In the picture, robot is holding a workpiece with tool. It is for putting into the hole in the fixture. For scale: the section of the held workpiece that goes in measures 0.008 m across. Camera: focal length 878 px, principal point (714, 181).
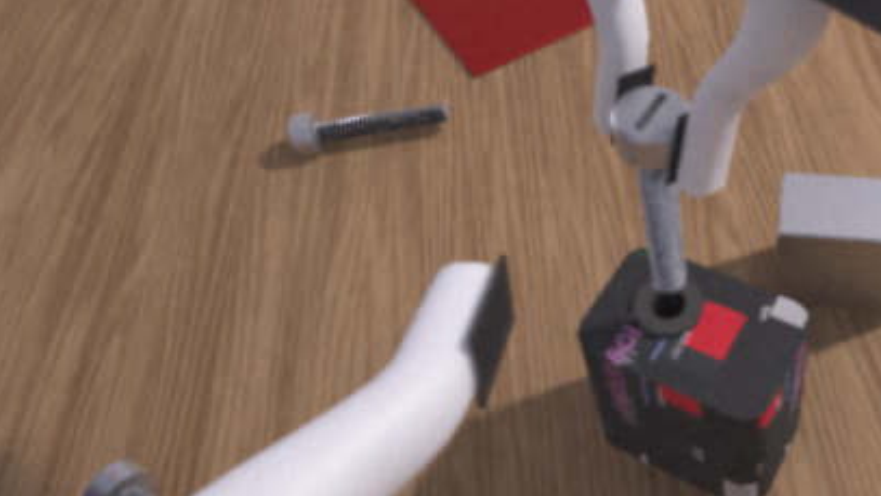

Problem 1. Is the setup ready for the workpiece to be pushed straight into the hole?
Not yet. Move the workpiece 1.0 mm left and 1.3 mm away from the camera. Then guide it straight in.
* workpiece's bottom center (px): (669, 280)
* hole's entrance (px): (667, 303)
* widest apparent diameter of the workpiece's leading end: 33 px
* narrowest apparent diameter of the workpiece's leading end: 27 px
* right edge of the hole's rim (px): (686, 301)
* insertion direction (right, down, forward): [0.03, 0.66, 0.76]
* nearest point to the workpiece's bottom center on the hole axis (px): (664, 276)
